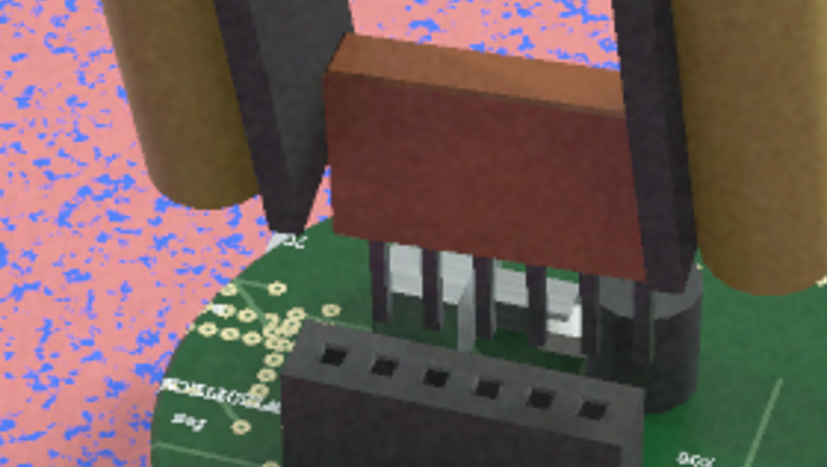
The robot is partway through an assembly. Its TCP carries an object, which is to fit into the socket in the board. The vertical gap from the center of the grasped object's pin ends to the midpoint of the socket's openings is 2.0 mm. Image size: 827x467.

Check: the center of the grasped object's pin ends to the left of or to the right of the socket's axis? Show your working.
Bottom at [512, 337], socket at [461, 381]
Gap along the axis ≈ 2.0 mm
Pushed straight in, it lands at [511, 360]
Its miss has a component of 50.2 px to the right
Scale that way ≈ 15.43 px/mm
Offset = 50.2 / 15.43 = 3.3 mm
Answer: right
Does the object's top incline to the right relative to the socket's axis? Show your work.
Bottom at [512, 337]
20 mm back along its center line: [503, 93]
If it were straight, that would be at [516, 99]
The difference has a component of 12.3 px to the left
At about 16.25 px/mm, that's 12.3 / 16.25 = 0.8 mm
Its top leans asin(0.8 / 20) = 2° that way, so its bottom points to the right
Answer: no
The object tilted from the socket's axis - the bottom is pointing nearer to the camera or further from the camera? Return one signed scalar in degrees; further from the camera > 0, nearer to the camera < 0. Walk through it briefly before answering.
If it were straight, the object would be seen about 47° from end-on
It's seen about 49° from end-on
Its top leans 49 - 47 = 2° further from the camera, so its bottom points nearer to the camera
Answer: -2
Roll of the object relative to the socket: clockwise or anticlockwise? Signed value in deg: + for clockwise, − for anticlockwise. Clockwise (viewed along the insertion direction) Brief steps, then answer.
Across its bottom, its midline runs from [375, 315] to [651, 359]
Matched to the socket, that would run from [375, 314] to [651, 361]
So it's rolled about 1° anticlockwise
Answer: -1
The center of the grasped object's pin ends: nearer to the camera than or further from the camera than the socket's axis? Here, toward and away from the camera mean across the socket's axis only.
further
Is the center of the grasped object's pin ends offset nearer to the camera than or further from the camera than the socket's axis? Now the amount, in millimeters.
further, 2.1 mm
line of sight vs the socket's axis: 47 degrees
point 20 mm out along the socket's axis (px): [462, 145]
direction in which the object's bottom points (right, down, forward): [0.10, 0.73, 0.68]
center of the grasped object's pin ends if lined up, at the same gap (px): [461, 358]
